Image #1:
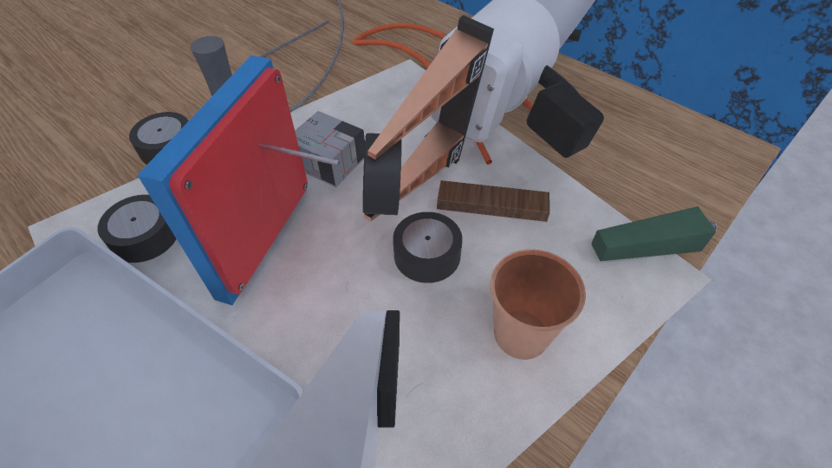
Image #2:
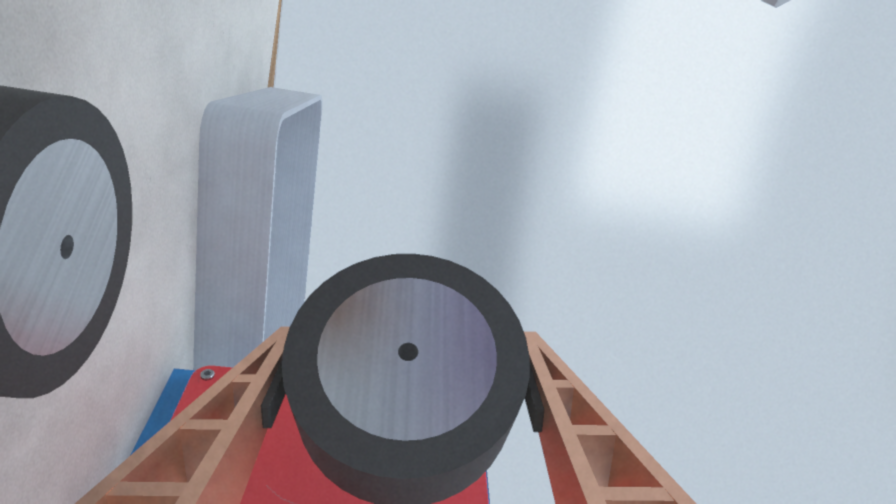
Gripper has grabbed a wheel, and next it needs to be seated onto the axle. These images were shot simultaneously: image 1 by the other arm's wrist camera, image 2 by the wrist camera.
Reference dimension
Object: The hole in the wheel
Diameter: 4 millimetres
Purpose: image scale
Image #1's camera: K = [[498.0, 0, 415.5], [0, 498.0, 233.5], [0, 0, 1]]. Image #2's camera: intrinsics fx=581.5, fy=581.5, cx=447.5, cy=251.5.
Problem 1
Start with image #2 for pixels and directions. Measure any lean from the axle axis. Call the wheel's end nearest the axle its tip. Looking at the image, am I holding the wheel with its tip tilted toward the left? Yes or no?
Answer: No

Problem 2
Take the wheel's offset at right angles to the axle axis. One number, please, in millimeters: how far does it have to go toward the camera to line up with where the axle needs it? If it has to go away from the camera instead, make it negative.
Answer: -0.7 mm

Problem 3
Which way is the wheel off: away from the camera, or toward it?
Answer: toward

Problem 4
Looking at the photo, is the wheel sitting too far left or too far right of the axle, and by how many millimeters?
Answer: Too far left, 3.9 mm

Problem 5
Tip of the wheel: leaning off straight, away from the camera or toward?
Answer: Away
